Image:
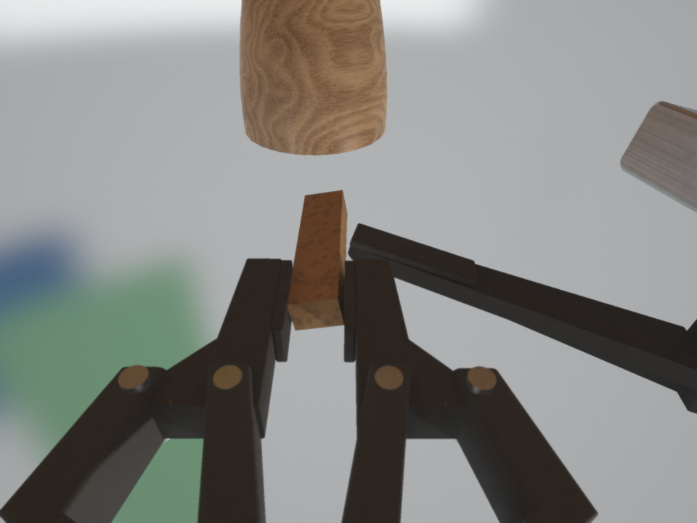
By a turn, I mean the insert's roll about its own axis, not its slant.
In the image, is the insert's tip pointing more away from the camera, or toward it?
away
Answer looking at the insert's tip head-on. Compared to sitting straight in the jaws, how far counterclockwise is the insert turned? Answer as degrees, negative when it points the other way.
-10
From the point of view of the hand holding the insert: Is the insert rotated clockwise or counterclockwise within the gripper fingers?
counterclockwise
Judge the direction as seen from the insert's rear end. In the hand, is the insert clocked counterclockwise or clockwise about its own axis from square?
counterclockwise
